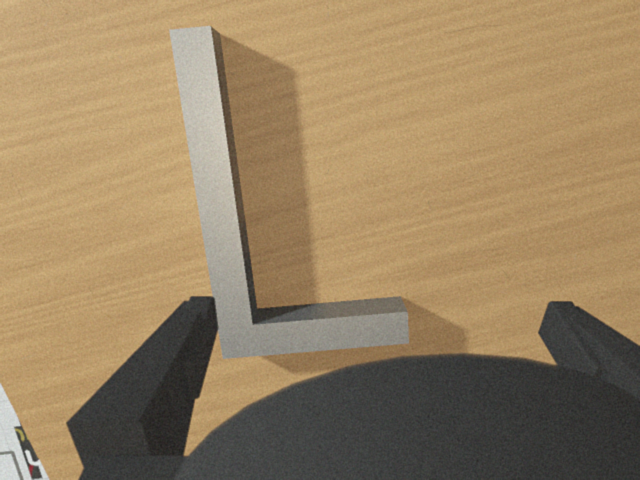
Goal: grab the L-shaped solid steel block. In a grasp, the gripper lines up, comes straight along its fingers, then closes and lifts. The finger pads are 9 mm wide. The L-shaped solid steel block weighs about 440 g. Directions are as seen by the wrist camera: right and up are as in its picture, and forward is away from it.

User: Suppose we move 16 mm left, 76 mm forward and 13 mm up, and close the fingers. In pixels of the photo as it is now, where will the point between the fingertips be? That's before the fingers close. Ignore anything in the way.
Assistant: [320, 257]

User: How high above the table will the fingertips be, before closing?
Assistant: 13 mm

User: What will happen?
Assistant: A finger hits the L-shaped solid steel block on the way in.

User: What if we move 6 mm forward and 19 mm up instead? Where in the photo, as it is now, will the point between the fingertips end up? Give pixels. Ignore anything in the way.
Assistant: [377, 246]

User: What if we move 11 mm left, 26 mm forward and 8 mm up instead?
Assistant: [335, 276]

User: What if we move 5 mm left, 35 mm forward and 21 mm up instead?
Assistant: [354, 237]

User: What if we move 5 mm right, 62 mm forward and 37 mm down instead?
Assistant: [372, 381]

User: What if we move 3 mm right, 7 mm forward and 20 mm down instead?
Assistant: [388, 379]

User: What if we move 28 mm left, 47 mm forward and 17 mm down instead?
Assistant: [288, 338]
